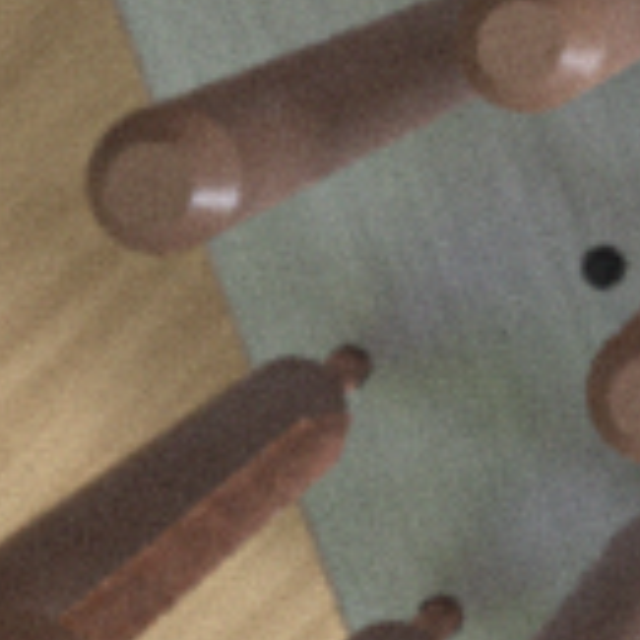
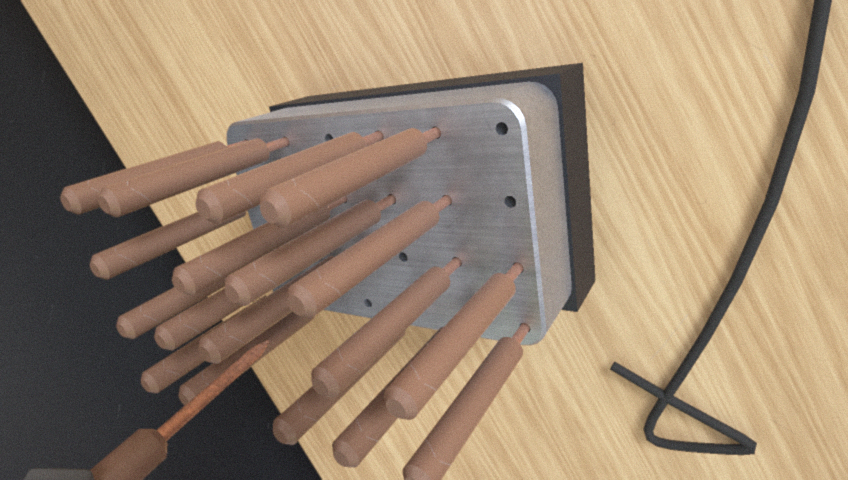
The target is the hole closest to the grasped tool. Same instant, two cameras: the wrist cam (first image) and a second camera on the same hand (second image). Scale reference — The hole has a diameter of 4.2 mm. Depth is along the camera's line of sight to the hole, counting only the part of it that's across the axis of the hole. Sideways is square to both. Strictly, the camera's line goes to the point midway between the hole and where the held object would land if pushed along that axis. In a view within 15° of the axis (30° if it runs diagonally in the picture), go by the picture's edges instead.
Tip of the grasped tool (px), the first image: (350, 415)
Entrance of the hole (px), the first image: (603, 267)
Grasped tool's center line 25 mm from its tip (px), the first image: (165, 571)
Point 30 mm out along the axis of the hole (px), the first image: (504, 353)
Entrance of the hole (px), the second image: (403, 257)
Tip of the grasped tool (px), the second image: (269, 340)
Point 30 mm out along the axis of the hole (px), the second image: (356, 293)
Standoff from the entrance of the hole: 65.8 mm
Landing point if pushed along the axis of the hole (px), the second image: (392, 250)
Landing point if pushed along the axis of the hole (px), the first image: (610, 208)
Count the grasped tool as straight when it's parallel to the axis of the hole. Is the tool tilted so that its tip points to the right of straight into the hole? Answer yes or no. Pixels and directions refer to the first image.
yes
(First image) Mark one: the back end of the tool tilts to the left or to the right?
left
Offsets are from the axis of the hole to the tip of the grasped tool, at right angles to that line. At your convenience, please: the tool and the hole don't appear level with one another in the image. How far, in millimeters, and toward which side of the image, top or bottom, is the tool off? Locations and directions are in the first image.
Toward the top, 5.4 mm
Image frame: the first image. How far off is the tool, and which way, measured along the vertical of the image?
5.4 mm toward the top
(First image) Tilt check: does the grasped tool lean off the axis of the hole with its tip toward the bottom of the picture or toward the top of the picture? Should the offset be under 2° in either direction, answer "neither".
Up
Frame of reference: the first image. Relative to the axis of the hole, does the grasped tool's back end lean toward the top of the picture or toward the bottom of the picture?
Down
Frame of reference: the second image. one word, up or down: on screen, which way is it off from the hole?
up
